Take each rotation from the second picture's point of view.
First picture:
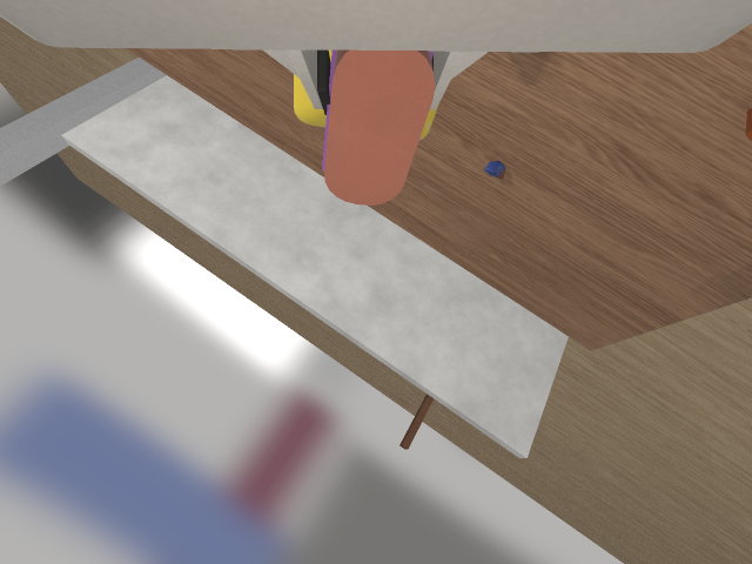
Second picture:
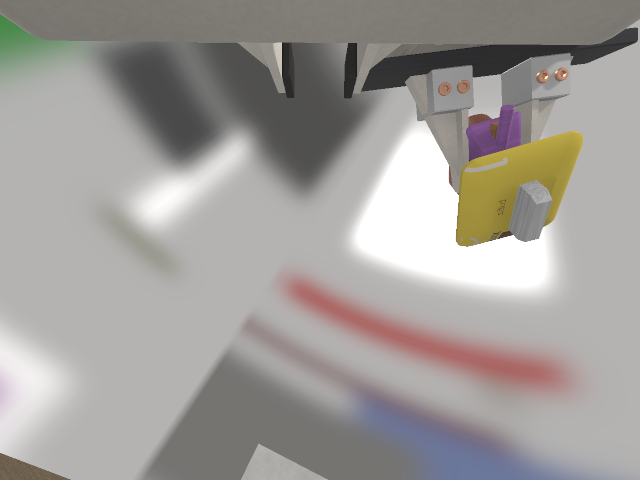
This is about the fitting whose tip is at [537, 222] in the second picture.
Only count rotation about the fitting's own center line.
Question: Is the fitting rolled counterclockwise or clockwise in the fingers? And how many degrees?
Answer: 10 deg counterclockwise
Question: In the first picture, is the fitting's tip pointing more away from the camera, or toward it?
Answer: Away
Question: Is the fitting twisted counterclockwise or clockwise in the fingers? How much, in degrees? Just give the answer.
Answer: 10 deg counterclockwise
